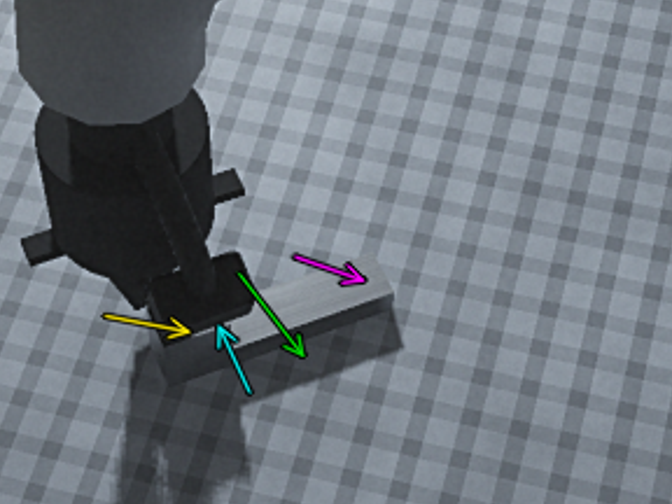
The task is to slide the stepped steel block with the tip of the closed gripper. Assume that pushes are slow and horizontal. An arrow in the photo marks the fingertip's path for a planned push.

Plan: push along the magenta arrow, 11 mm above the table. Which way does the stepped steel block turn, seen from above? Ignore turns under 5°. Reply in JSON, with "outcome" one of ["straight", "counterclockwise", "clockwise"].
{"outcome": "clockwise"}

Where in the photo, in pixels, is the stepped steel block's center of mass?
(247, 321)
